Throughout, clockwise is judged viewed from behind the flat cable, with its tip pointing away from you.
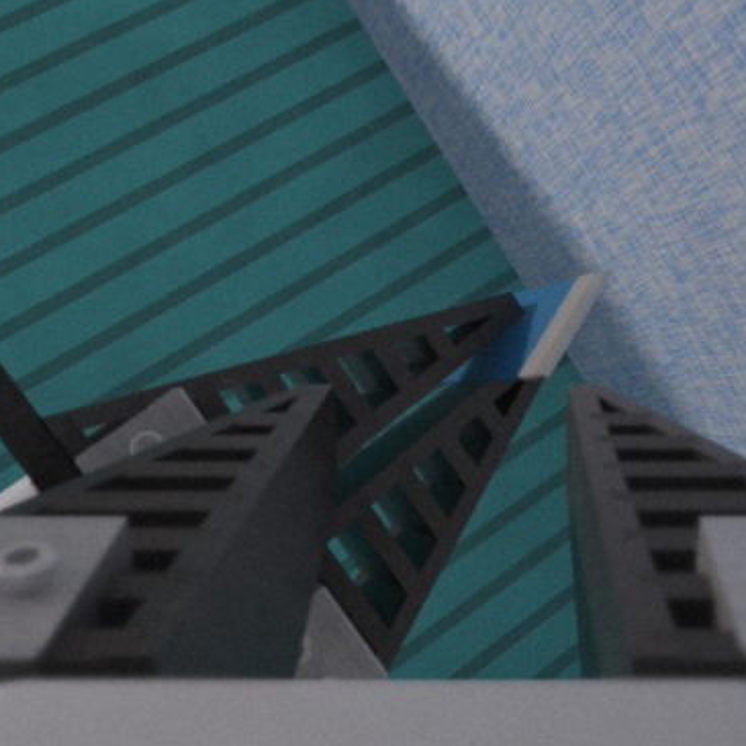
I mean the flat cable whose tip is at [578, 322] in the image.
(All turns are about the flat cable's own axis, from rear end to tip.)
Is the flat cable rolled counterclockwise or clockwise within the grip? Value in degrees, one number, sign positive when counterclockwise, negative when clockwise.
-20
